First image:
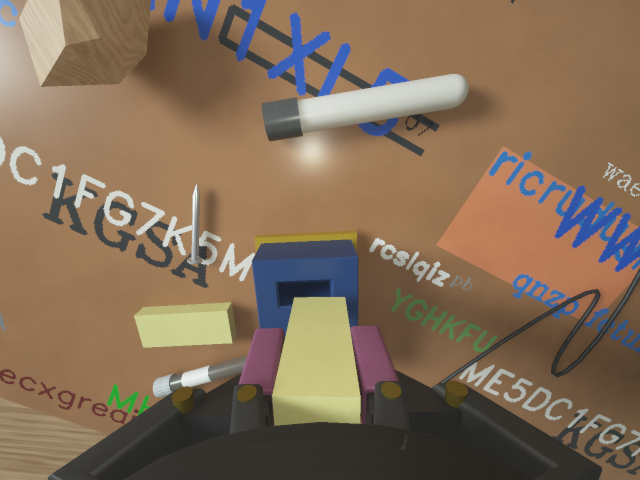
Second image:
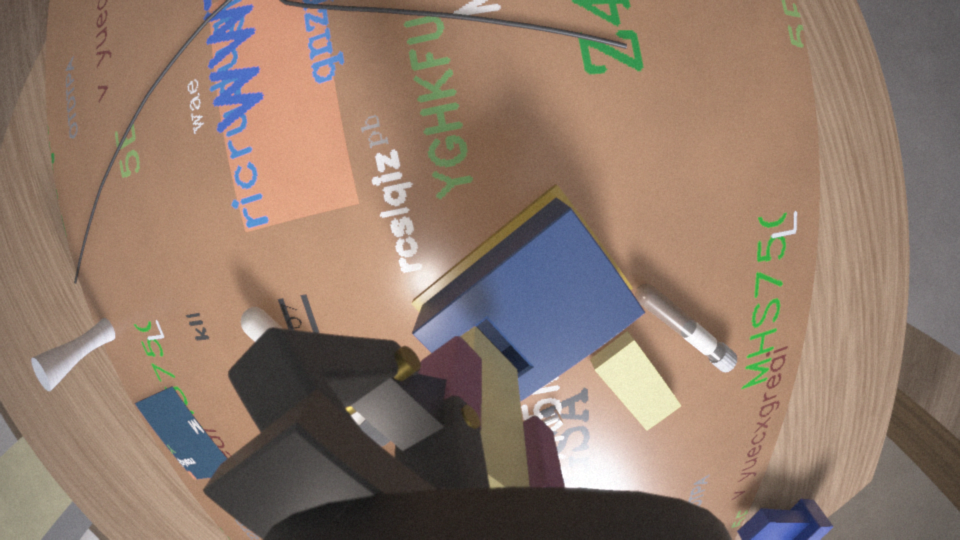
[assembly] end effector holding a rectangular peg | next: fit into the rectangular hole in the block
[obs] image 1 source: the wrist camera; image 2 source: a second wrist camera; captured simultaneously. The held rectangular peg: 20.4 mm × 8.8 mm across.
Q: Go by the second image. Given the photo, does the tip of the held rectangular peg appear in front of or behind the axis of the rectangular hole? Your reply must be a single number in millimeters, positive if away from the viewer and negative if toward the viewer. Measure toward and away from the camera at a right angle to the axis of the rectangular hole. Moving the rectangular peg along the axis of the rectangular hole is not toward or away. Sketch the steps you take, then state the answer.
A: The second image: leading end at [485, 356], rectangular hole at [495, 354]
The first image: leading end at [319, 307], rectangular hole at [305, 294]
Let g be the gap along the axis, d the offset away from the second image's camera, and s the offset to the right in the second image
s ≈ -3.2 mm
In the second image it looks 0.5 mm out along the axis: 0.51 g + 0.86 d + 0.02 s = 0.5
In the first image it looks 4.7 mm out along the axis: 0.48 g - 0.47 d + 0.74 s = 4.7
Solving: g = 9.7 mm, d = -5.1 mm
Answer: -5.1
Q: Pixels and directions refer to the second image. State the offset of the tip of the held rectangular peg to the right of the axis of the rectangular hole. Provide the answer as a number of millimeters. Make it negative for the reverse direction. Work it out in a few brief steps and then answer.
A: Leading end at [485, 356], rectangular hole at [495, 354]
Gap along the axis ≈ 9.8 mm
Pushed straight in, it lands at [485, 340]
Its miss has a component of 9.9 px to the left
Scale that way ≈ 3.04 px/mm
Offset = 9.9 / 3.04 = 3.3 mm
Answer: -3.3
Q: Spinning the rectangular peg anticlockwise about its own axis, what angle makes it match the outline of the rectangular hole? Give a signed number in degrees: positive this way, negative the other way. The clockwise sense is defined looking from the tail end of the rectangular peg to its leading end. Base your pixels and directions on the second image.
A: +1
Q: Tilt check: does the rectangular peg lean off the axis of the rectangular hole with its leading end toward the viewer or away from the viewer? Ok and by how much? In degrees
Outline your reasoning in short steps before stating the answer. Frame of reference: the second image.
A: If it were straight, the rectangular peg would be seen about 31° from end-on
It's seen about 34° from end-on
Its tail end leans 34 - 31 = 3° away from the viewer, so its leading end points toward the viewer
Answer: Toward, 3 degrees
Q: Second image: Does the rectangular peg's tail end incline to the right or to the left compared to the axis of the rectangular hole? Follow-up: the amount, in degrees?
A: 0 degrees
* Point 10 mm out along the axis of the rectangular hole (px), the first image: [304, 306]
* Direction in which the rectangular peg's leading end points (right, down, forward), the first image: [0.05, -0.26, 0.96]
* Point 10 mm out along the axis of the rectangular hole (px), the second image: [496, 370]
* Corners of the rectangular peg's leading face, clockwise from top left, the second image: [452, 341], [475, 325], [516, 369], [494, 383]
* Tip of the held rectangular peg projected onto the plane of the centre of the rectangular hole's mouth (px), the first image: [319, 295]
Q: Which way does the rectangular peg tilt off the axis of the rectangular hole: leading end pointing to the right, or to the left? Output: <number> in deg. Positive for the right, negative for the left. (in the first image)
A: +2
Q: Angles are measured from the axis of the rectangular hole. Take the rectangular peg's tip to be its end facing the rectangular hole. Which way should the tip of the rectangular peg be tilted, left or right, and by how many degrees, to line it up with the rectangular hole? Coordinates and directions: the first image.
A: Left, 2 degrees
